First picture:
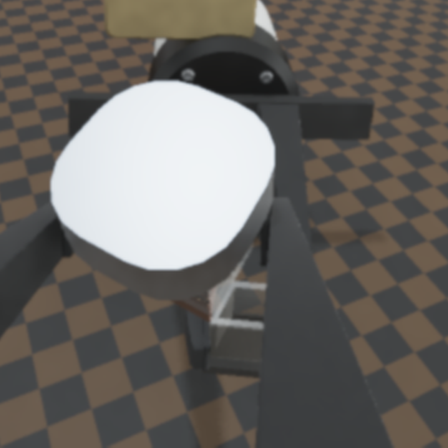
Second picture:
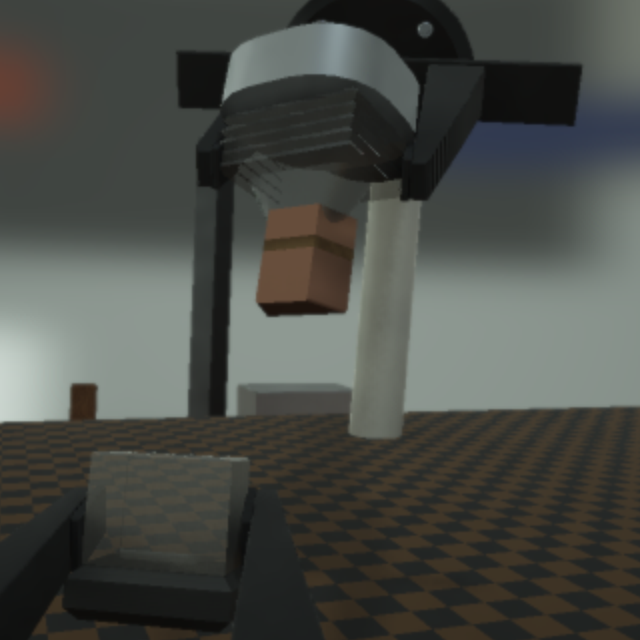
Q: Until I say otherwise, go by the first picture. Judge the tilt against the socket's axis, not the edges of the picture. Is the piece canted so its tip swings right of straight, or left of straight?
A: Right
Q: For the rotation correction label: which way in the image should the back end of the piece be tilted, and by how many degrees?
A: Right, 4.2°
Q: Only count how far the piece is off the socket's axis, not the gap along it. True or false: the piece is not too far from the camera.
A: True
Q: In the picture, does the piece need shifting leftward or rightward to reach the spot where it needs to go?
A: It needs shifting rightward.
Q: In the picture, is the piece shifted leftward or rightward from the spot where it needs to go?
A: It's shifted leftward.
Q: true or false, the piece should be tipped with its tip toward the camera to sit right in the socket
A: true
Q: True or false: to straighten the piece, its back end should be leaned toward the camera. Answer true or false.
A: false
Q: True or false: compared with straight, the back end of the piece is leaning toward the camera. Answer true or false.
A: true
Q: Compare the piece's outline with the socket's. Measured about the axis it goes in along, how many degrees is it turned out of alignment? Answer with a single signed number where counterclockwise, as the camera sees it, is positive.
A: -24.0 degrees
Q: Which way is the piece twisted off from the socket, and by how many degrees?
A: Clockwise, 24.0°
